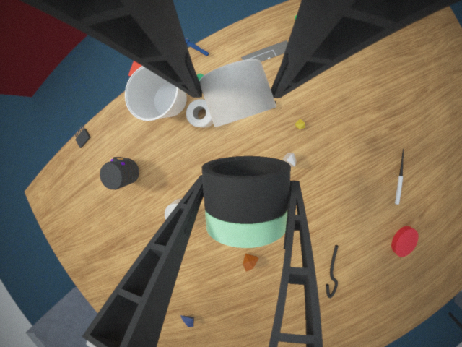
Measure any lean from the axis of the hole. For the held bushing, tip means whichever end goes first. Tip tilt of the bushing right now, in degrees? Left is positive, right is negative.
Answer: -17°
